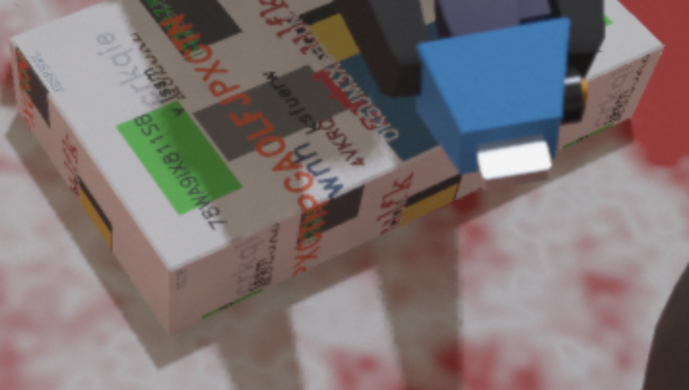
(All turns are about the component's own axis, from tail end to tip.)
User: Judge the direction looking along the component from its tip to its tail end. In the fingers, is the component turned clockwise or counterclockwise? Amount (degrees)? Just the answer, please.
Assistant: counterclockwise, 11°
